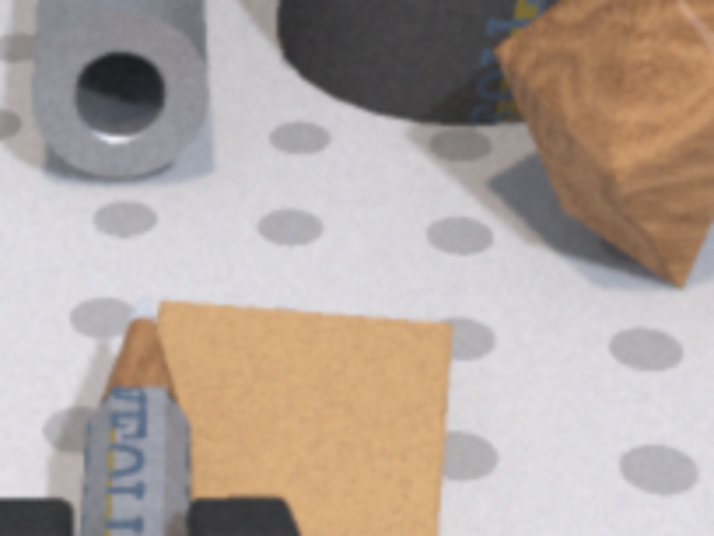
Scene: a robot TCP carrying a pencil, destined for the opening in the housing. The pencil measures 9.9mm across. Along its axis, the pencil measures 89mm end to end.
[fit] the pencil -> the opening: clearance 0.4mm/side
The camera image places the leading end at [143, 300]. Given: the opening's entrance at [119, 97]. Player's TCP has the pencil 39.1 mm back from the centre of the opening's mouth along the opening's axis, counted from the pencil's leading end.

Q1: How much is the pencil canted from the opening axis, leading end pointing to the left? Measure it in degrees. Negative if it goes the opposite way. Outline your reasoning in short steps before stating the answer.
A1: Leading end at [143, 300]
30 mm back along its center line: [136, 498]
If it were straight, that would be at [144, 498]
The difference has a component of 8.0 px to the left
At about 11.05 px/mm, that's 8.0 / 11.05 = 0.7 mm
Its rear end leans asin(0.7 / 30) = 1° that way, so its leading end points to the right
Answer: -1

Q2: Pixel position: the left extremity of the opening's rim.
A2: [74, 98]

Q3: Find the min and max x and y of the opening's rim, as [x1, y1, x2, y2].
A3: [74, 54, 165, 138]

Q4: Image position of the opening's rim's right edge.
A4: [165, 96]

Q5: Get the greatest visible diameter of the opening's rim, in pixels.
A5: 91

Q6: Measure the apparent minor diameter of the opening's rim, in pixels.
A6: 84

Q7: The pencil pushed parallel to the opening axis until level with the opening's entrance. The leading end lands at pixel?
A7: [142, 98]

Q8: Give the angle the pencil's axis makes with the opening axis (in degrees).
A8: 1
